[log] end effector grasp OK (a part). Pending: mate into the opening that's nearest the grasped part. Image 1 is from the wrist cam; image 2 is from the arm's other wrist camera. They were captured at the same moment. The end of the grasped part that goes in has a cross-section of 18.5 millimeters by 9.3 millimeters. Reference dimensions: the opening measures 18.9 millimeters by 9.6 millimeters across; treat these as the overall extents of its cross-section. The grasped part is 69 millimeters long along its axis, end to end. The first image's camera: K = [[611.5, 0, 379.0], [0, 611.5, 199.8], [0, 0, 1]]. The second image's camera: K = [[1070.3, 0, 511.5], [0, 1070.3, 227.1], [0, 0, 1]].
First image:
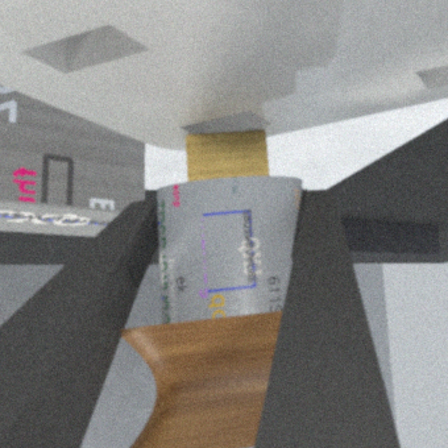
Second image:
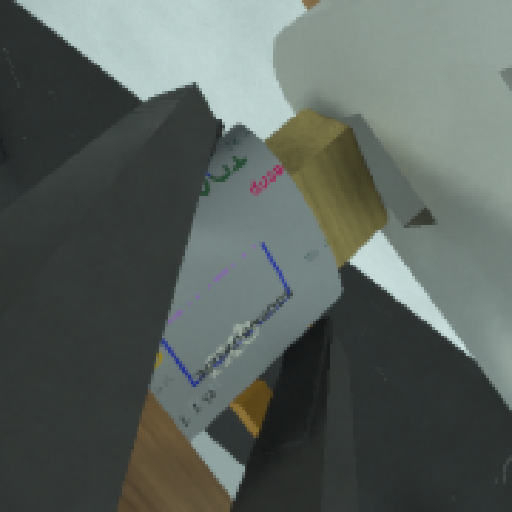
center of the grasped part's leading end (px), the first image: [227, 137]
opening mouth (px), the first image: [225, 125]
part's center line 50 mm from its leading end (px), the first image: [242, 348]
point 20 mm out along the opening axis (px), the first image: [228, 208]
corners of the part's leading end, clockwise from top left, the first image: [187, 134], [263, 129], [264, 141], [192, 146]
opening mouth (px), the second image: [382, 172]
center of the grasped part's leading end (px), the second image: [349, 164]
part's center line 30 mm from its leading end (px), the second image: [190, 306]
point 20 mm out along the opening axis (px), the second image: [279, 263]
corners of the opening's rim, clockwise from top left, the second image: [327, 122], [359, 112], [438, 223], [403, 227]
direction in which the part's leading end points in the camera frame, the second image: [0.62, -0.64, 0.45]
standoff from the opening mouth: 1 mm
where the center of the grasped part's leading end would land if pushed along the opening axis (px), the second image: [354, 160]
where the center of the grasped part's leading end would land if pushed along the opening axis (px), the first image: [227, 134]

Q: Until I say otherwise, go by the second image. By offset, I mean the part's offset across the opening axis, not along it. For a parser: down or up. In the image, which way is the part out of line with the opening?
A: up

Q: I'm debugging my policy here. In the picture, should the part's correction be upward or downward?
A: Downward

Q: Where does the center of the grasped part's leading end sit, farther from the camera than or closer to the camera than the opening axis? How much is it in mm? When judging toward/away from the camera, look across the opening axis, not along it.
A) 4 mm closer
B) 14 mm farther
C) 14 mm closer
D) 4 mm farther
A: D

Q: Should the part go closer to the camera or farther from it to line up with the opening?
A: Closer

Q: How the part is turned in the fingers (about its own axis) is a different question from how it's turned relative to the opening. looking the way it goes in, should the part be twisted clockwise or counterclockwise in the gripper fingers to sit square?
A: counterclockwise

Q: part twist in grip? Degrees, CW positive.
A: +11°

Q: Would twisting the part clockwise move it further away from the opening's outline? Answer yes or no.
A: Yes

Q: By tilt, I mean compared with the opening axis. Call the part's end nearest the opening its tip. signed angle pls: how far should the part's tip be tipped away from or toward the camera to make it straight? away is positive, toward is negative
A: +2°
